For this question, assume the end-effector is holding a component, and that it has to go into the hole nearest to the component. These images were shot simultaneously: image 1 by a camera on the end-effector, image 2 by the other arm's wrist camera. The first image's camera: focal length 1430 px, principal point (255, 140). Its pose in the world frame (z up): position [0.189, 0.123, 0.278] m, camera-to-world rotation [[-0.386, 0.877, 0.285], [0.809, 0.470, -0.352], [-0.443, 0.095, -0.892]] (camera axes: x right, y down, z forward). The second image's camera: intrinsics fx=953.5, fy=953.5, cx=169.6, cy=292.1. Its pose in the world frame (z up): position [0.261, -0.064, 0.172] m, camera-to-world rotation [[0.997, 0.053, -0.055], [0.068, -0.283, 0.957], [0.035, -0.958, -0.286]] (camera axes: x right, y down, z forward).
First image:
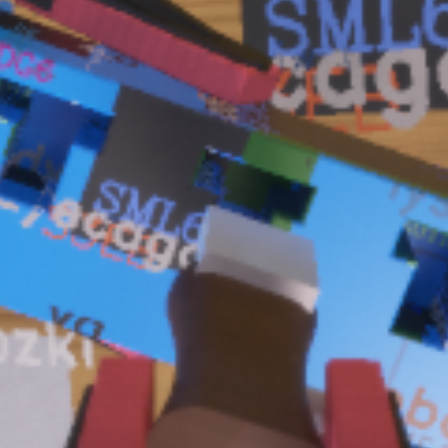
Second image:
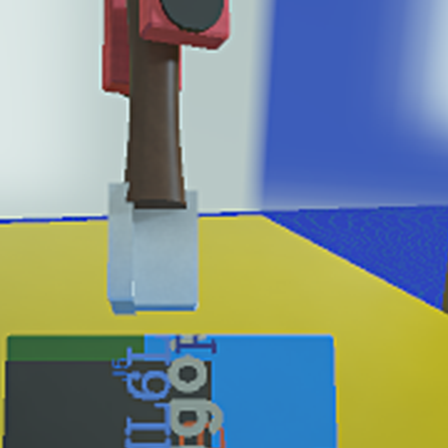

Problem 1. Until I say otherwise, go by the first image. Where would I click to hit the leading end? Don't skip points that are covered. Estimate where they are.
(242, 270)
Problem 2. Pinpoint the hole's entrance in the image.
(241, 221)
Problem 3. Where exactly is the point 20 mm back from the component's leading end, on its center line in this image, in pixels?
(241, 334)
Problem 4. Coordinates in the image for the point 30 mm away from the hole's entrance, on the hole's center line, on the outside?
(239, 308)
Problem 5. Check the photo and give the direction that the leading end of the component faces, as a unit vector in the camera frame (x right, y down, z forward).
[0.00, -0.24, 0.97]
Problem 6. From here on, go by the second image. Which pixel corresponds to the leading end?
(153, 308)
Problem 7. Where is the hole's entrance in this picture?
(136, 378)
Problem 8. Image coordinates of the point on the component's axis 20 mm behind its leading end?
(154, 177)
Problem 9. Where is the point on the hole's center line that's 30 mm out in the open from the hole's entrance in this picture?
(137, 178)
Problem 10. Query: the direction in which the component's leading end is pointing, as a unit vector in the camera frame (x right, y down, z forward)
[0.00, 0.98, -0.19]
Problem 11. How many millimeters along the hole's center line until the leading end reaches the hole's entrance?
10.4 mm
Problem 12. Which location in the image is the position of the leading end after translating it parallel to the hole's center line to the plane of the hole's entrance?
(153, 379)
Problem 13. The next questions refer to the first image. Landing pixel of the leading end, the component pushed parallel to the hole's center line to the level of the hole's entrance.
(242, 242)
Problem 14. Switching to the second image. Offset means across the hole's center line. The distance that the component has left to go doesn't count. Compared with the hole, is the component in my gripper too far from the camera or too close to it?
It's too far from the camera.
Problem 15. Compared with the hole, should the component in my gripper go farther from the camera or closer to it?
It should go closer to the camera.
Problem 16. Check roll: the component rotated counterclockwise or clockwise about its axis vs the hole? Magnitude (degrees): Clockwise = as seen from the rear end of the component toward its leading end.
0°
